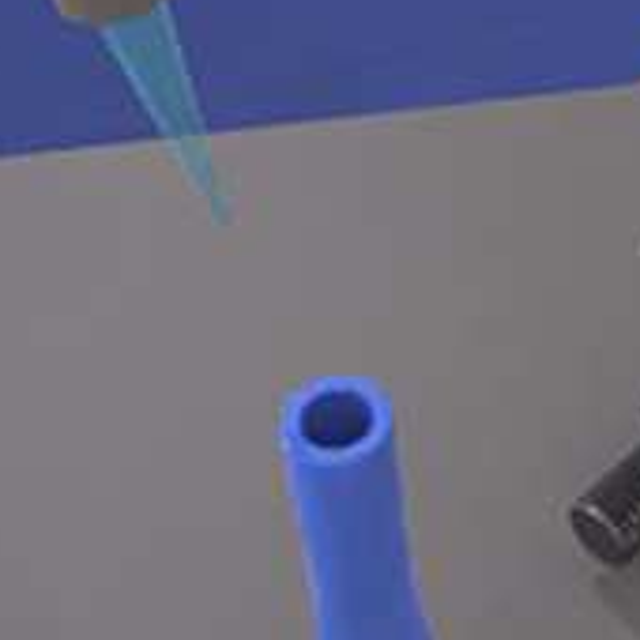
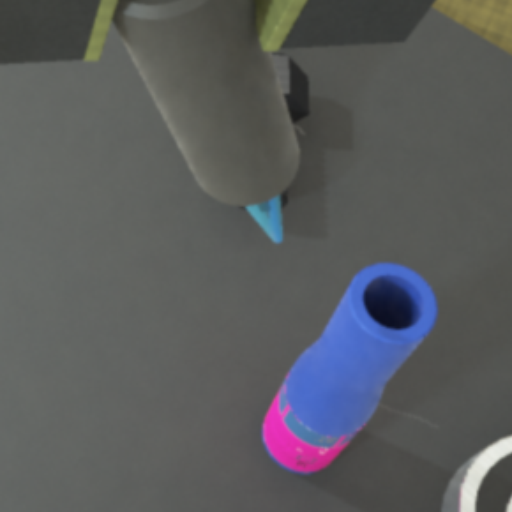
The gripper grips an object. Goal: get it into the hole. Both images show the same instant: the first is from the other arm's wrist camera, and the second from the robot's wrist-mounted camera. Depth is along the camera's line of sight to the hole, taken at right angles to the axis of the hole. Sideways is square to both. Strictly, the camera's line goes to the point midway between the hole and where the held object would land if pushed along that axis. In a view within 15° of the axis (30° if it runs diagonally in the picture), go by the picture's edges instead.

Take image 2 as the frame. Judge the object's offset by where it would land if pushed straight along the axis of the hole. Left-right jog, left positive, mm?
-21 mm
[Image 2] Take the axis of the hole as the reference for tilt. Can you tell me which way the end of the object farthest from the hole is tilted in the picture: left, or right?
Left
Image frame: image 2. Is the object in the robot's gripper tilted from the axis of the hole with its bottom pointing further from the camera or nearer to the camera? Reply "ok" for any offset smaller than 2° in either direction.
further
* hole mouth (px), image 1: (336,419)
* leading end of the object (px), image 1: (224,223)
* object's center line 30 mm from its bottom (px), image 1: (140,32)
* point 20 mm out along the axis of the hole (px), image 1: (319,318)
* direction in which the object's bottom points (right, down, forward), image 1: [0.20, 0.79, 0.58]
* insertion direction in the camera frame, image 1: [-0.01, 0.73, 0.68]
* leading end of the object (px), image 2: (277,237)
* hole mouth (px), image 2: (393,302)
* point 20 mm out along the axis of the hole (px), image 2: (419,264)
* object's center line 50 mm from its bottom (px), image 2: (228,117)
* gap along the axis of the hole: 20 mm
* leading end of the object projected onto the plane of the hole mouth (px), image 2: (264,276)
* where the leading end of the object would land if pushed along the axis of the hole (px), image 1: (245,322)
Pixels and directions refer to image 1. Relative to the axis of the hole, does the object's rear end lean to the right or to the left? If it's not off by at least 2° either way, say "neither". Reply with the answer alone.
left
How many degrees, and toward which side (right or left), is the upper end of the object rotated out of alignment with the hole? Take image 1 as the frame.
10° to the left
